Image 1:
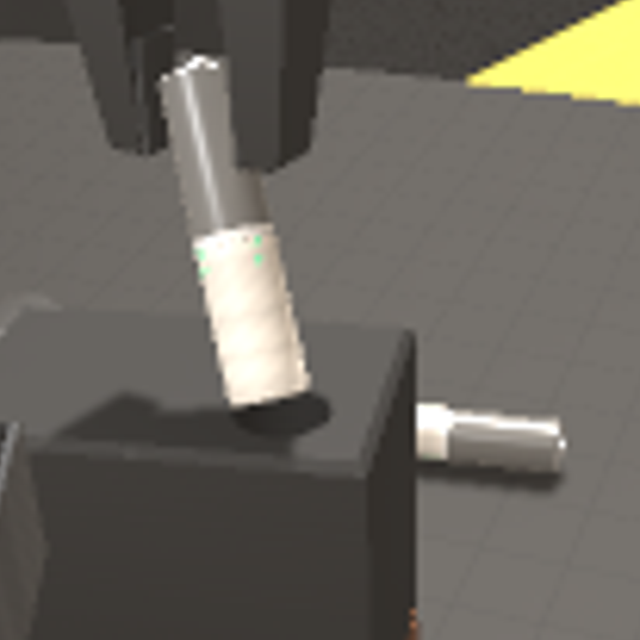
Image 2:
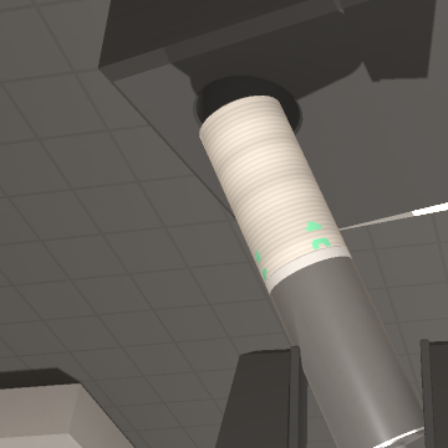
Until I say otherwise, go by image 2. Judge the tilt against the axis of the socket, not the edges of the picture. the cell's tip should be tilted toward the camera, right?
no
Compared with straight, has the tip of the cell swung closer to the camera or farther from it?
closer
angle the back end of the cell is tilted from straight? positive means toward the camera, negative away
-12°
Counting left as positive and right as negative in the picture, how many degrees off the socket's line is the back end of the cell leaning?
-27°
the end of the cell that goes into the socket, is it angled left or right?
left
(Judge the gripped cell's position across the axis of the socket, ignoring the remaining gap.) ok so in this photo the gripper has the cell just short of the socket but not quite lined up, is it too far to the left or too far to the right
too far to the left
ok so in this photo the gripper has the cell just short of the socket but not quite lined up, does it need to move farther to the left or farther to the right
farther to the right
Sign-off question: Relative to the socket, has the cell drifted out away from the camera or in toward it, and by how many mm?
In toward the camera, 3 mm
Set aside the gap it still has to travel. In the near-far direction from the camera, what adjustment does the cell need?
Move it farther from the camera.
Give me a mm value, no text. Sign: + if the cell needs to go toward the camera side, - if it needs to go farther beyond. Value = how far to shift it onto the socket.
-3
